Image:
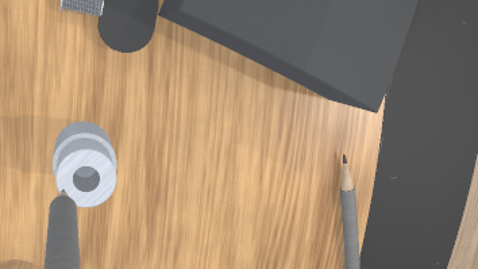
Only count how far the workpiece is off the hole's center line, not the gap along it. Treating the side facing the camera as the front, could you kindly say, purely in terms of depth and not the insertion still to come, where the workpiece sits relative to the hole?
Behind it
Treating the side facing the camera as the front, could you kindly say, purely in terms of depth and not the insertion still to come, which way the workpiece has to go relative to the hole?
Toward the front
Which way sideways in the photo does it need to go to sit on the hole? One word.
right
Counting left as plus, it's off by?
8.8 mm
